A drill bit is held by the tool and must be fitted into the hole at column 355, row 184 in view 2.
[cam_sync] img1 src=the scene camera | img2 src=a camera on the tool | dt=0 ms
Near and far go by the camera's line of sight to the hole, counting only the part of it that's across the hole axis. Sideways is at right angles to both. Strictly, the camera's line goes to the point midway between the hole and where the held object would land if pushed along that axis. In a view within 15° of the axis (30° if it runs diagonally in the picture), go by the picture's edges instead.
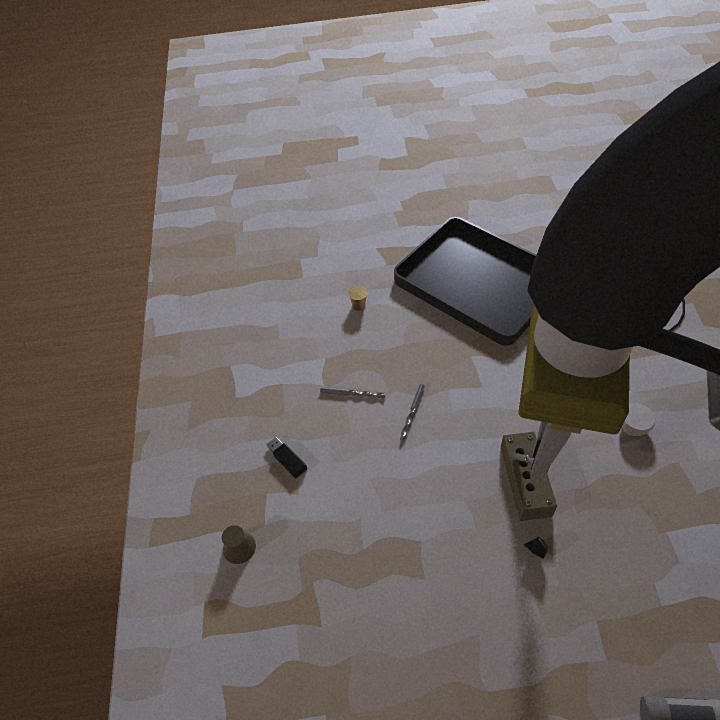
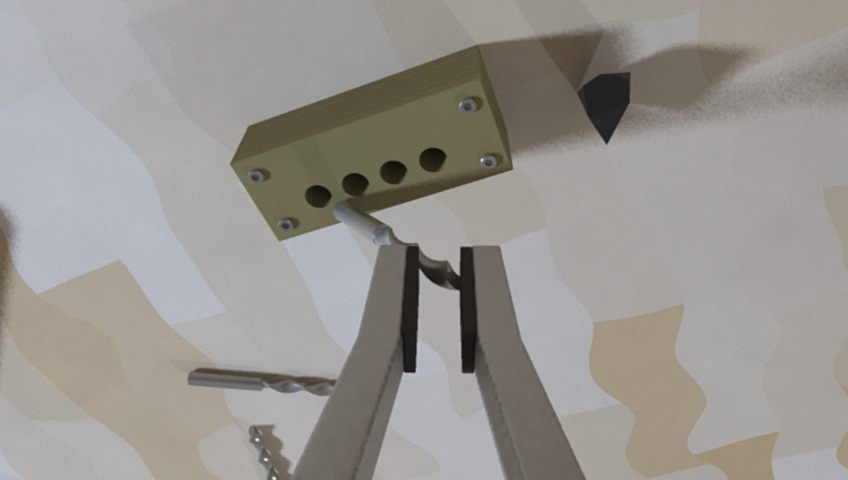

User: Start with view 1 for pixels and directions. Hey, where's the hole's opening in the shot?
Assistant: [523, 463]
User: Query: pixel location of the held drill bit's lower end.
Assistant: [515, 456]
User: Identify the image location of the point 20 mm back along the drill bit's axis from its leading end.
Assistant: [524, 458]
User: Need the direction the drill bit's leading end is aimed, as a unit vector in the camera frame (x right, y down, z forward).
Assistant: [-0.13, 0.07, 0.99]
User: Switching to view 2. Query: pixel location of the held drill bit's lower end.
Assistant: [341, 210]
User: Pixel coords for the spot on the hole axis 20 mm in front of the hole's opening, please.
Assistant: [347, 226]
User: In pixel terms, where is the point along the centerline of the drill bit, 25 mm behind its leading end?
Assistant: [376, 231]
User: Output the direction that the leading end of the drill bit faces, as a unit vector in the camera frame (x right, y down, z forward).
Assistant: [-0.45, -0.26, 0.85]
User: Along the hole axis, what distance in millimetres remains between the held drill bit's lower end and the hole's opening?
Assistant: 1.5 mm
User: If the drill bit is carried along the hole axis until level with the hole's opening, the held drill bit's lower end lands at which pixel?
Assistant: [342, 207]
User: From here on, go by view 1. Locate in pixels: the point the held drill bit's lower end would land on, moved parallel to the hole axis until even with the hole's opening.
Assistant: [515, 457]
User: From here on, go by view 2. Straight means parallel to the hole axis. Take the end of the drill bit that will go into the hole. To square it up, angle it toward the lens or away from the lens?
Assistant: Toward the lens
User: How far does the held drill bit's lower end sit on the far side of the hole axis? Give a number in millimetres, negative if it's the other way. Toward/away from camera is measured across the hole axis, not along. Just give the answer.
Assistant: 8.5
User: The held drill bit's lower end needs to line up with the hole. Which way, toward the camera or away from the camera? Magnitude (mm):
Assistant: 8.5 mm toward
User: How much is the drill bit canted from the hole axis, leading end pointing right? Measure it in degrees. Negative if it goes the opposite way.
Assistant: -23
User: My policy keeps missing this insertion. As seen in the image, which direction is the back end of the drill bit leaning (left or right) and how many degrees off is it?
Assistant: Right, 23 degrees
